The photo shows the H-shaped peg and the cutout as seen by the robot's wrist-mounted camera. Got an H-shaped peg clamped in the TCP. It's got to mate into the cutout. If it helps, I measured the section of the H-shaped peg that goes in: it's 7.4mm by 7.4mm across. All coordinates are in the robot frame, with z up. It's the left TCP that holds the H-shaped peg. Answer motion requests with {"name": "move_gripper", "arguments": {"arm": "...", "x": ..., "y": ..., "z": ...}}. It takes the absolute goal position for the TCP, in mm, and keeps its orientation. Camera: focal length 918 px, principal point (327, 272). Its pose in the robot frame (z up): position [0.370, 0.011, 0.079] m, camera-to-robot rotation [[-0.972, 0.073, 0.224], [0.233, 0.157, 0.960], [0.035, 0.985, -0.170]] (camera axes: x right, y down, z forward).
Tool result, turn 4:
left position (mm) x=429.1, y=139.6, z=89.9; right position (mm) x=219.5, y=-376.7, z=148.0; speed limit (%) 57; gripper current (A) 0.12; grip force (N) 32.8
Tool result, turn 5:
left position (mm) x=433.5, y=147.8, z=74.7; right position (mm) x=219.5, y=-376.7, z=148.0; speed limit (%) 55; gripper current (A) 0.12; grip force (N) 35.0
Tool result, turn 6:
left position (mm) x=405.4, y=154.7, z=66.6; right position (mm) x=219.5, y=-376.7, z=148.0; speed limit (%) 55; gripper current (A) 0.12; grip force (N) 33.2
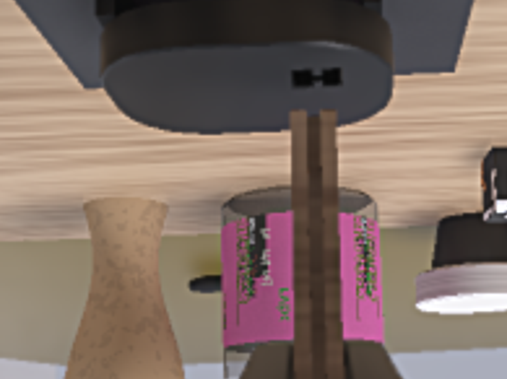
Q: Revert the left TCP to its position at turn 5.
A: {"name": "move_gripper", "arguments": {"arm": "left", "x": 433.5, "y": 147.8, "z": 74.7}}
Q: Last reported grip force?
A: 33.2 N
